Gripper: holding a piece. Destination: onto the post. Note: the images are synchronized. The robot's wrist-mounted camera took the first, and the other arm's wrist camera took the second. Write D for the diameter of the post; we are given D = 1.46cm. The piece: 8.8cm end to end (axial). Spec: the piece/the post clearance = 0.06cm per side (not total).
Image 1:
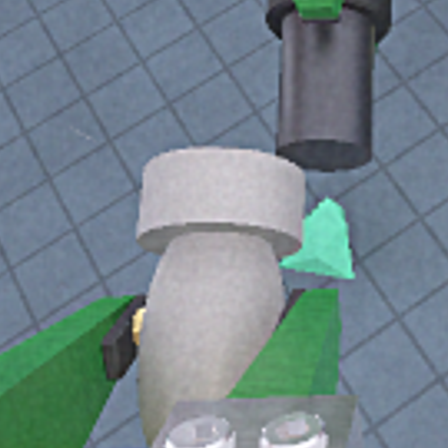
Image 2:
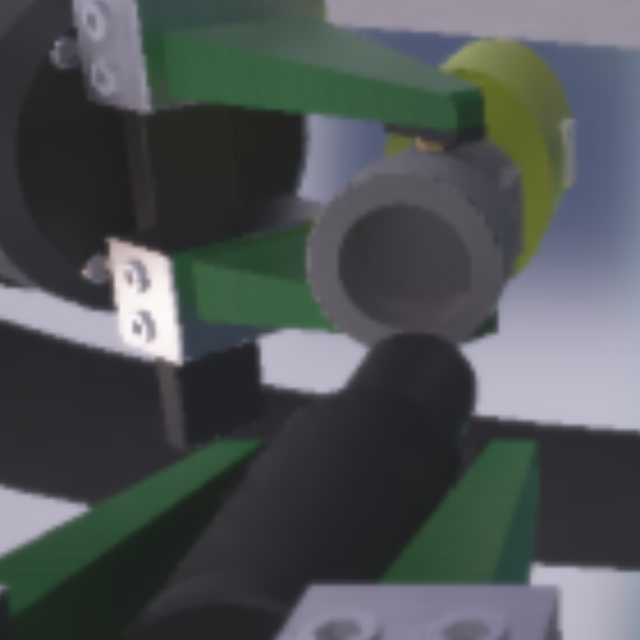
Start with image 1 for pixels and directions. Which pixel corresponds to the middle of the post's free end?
(324, 156)
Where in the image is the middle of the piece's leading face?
(226, 173)
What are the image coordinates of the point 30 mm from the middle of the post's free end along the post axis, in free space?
(316, 356)
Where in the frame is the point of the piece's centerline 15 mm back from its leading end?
(219, 271)
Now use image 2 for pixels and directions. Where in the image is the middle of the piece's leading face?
(404, 267)
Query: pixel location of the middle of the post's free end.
(417, 388)
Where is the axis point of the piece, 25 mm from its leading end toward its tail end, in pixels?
(447, 210)
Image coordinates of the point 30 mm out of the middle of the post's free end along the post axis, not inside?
(465, 303)
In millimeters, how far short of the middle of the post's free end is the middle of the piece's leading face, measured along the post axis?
2.6 mm
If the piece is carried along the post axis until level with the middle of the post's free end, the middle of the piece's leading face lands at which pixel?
(399, 274)
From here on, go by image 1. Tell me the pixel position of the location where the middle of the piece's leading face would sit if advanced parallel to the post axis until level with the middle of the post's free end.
(227, 157)
